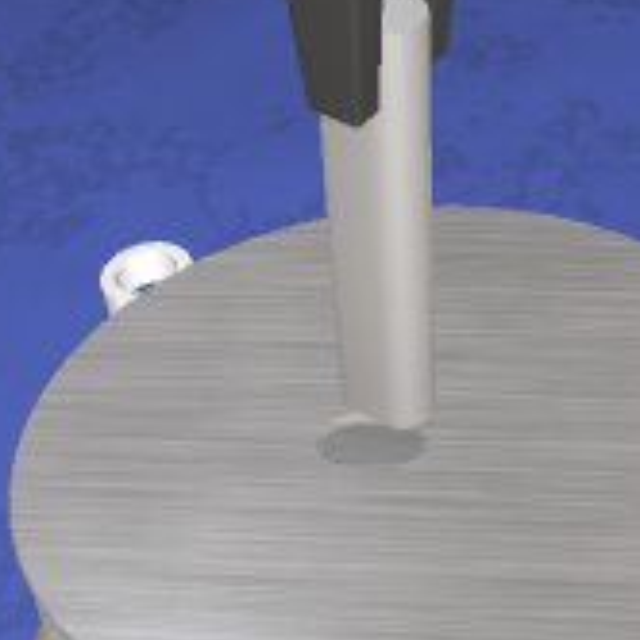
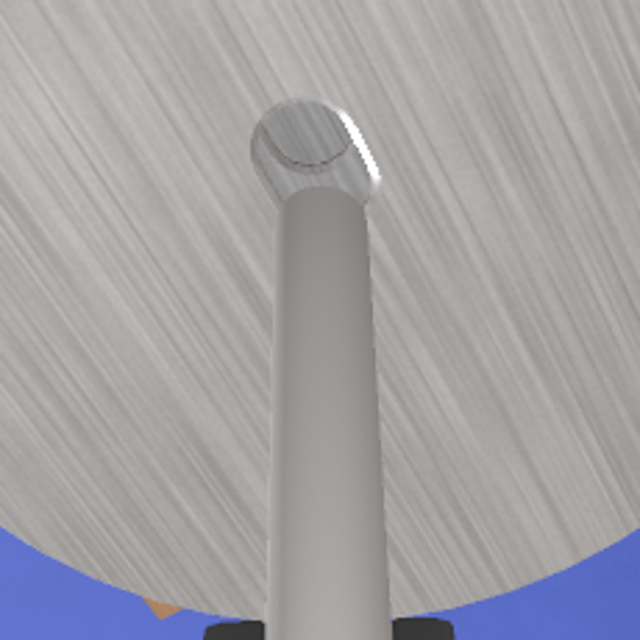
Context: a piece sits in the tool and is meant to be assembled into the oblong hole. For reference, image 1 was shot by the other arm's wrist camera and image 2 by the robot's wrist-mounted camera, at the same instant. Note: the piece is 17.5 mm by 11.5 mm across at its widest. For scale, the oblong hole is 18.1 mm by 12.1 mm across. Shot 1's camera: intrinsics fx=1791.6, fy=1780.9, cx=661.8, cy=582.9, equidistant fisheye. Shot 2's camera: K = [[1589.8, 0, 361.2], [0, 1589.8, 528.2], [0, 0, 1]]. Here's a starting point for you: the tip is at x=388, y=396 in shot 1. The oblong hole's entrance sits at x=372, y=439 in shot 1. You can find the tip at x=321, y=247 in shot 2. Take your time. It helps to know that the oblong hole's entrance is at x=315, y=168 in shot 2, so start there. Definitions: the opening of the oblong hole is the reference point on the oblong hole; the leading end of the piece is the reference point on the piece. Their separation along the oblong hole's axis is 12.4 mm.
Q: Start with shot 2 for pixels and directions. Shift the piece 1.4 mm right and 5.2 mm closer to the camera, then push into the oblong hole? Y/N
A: No. Tilt the piece's tail end 6° right and 6° closer to the camera, pivoting on its tip. Turn it 27° counterclockwise, as seen from its tail end. Then make that move, and push it straight in.
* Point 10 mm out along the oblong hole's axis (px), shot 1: x=366, y=396
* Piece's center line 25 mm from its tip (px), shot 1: x=382, y=293
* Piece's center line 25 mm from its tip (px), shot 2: x=323, y=365
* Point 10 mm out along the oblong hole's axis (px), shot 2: x=322, y=199
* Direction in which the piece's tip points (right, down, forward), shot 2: [-0.03, -0.67, 0.74]
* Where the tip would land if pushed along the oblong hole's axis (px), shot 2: x=313, y=207
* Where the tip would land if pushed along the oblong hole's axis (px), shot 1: x=395, y=450
